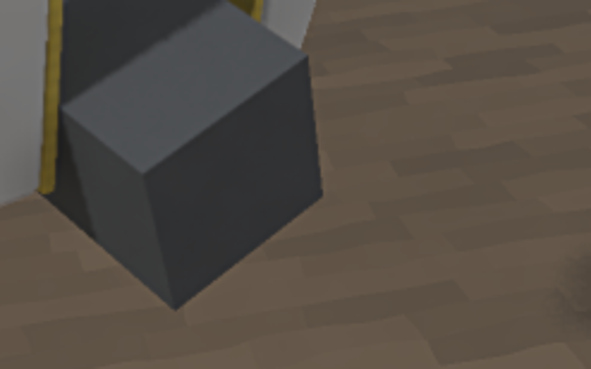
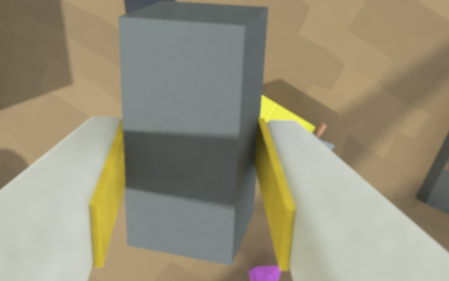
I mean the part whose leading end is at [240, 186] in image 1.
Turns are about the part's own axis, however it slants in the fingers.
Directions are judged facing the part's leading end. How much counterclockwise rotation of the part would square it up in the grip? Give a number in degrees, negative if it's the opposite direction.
-17

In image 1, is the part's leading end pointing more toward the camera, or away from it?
toward

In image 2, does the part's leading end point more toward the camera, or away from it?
away
